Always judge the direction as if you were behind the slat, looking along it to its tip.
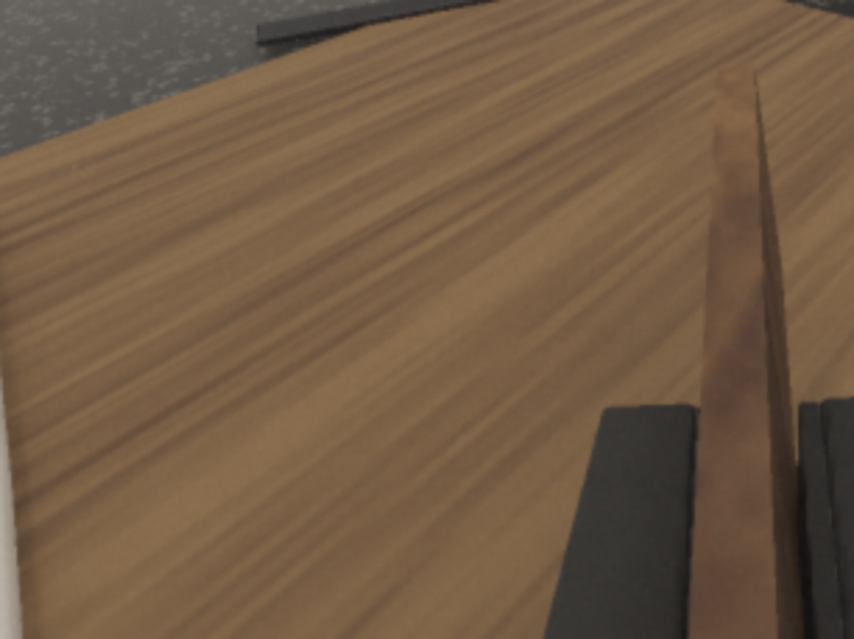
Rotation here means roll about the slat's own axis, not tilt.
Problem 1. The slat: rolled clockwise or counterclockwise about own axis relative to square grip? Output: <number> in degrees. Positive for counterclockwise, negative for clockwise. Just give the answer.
6
